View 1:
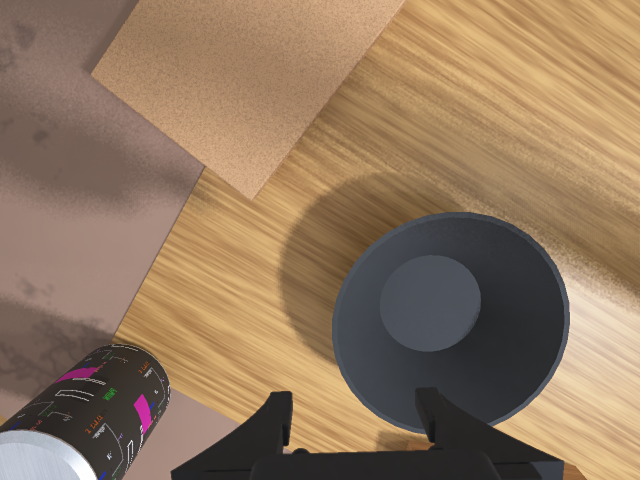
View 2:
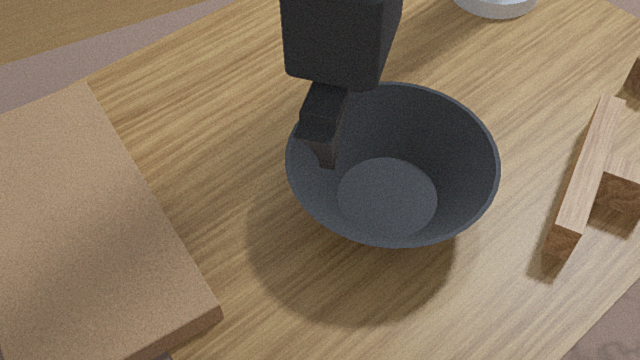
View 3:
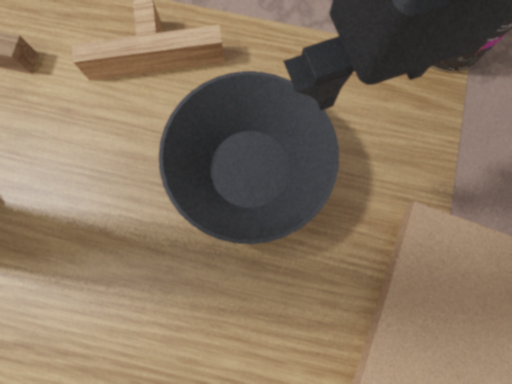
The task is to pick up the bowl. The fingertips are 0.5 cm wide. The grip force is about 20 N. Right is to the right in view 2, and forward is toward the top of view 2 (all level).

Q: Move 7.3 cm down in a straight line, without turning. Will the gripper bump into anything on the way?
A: No
